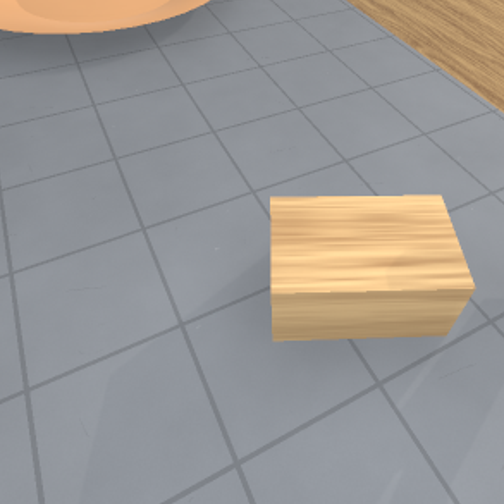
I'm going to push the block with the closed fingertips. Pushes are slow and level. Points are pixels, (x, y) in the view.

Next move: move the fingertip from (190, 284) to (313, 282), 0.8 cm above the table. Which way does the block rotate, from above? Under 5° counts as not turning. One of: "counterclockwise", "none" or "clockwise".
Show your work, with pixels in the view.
In the view, it goes mostly right.
The center of mass is at (358, 266). Projected to the push's height, it's at (355, 280).
The push's line passes through the center of mass.
Pushing right, through the center of mass, slides it with almost no turn.
Answer: none
